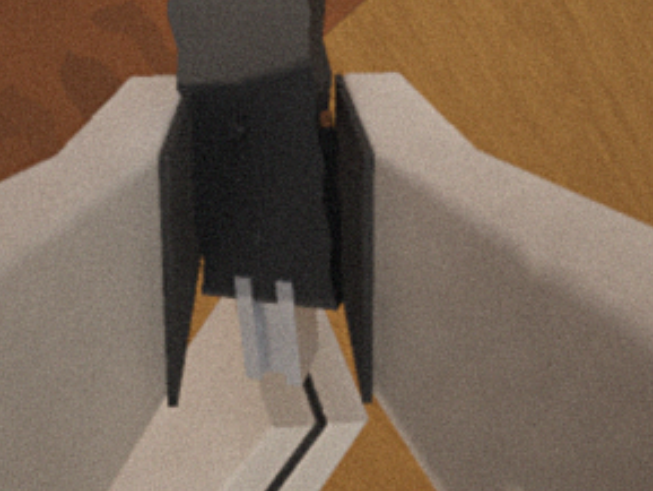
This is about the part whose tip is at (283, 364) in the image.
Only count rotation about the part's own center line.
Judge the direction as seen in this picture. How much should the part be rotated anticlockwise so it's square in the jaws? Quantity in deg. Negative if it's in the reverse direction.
+21
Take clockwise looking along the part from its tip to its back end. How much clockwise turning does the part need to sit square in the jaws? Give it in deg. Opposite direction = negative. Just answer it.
+21
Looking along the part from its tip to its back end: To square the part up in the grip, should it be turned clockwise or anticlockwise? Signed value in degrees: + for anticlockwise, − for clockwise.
-21
